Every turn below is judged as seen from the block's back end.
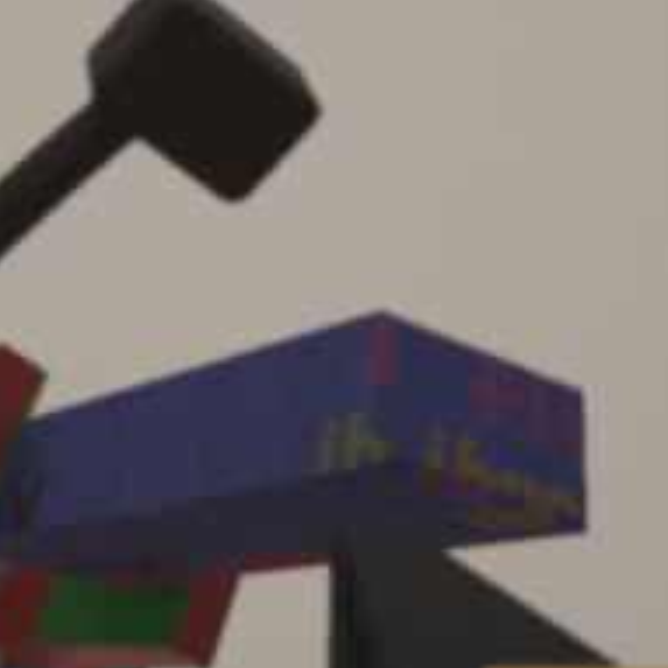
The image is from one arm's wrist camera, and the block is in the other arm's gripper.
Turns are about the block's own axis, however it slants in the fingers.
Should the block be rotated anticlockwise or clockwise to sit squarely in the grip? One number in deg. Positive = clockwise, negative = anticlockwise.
-14
